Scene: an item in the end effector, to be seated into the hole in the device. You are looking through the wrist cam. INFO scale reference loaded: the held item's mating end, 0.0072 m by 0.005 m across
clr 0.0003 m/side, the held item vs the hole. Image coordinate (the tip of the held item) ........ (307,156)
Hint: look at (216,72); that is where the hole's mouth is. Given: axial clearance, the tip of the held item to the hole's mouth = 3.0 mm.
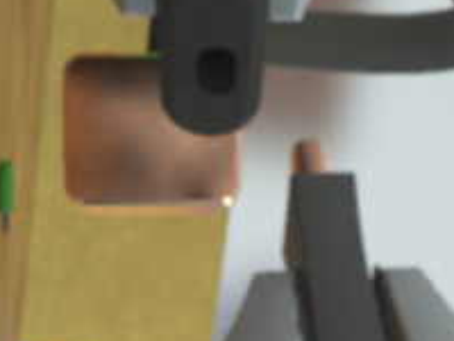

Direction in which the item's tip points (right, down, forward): [-0.07, -0.81, 0.58]
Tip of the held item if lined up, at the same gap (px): (216,86)
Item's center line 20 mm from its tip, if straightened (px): (318,265)
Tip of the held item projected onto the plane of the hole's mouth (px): (305,142)

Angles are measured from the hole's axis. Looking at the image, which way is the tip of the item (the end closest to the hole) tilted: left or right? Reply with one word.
left

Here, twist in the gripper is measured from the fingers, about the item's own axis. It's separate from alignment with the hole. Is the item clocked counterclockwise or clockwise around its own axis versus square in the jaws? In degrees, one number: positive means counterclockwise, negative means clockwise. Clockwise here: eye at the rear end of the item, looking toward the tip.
-3

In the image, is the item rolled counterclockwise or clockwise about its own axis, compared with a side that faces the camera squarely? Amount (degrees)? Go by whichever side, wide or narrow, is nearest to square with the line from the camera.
12° clockwise

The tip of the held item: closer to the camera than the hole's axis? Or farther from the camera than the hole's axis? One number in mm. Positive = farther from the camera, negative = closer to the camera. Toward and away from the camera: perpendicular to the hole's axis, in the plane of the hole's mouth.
13.7

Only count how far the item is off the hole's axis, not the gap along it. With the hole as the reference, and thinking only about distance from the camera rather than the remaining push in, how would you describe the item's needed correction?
Closer to the camera
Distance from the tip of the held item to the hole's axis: 18.1 mm
